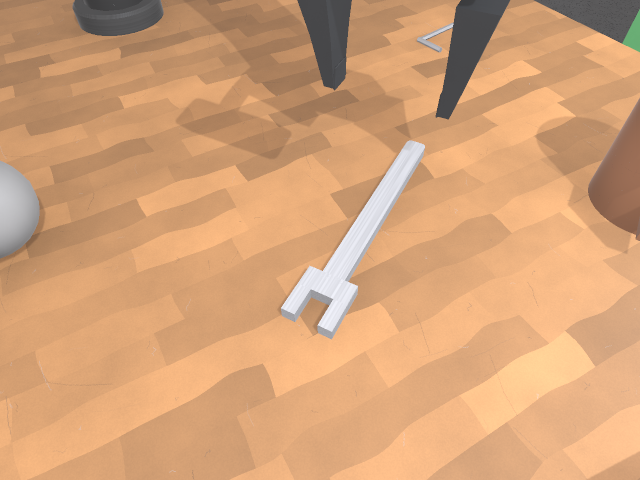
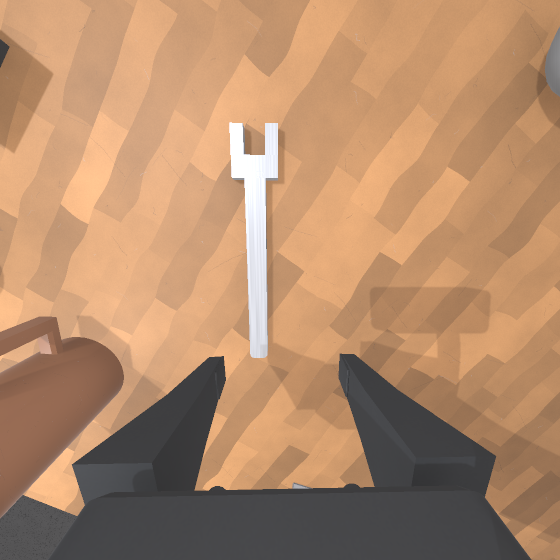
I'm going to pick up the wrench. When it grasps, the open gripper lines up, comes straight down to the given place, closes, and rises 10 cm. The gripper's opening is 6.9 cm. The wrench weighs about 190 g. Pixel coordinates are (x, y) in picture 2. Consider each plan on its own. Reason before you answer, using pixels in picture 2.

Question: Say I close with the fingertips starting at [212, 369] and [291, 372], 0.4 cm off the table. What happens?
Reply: Way in: clear.
Between the pads: nothing. They close 0.8 cm to the side of it.
Answer: The fingers miss it, and close on air.

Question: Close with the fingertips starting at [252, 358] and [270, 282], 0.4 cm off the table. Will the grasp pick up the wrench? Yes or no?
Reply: Way in: a finger hits the wrench at [266, 283].
Answer: No

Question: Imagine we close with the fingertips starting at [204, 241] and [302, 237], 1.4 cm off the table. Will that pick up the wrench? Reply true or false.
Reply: Way in: clear.
Between the pads: nothing. They close 0.6 cm short of it.
Answer: false

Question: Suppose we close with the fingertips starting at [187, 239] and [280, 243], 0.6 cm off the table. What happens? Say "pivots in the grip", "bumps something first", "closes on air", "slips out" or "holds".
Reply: Way in: clear.
The fingers overlap it by 0.3 cm from their tips.
Width at the pads: 1.4 cm
Once gripped, the pads press on it head-on.
Weight: about 190 g
Center of mass: [256, 243], 0.1 cm horizontally from the middle of where it's gripped
The pads can hold that.
Answer: holds

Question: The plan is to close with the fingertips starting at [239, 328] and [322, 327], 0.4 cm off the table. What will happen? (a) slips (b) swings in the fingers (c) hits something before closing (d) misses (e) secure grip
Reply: Way in: clear.
The fingers overlap it by 0.4 cm from their tips.
Width at the pads: 1.5 cm
Once gripped, the pads press on it head-on.
Weight: about 190 g
Center of mass: [256, 243], 7.0 cm horizontally from the middle of where it's gripped
The pads can hold that.
Answer: e
